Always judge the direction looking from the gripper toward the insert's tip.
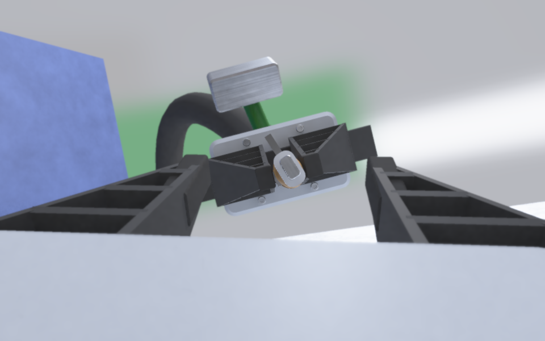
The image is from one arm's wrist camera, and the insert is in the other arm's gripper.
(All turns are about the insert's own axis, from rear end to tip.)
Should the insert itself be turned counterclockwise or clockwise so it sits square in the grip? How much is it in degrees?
18° counterclockwise
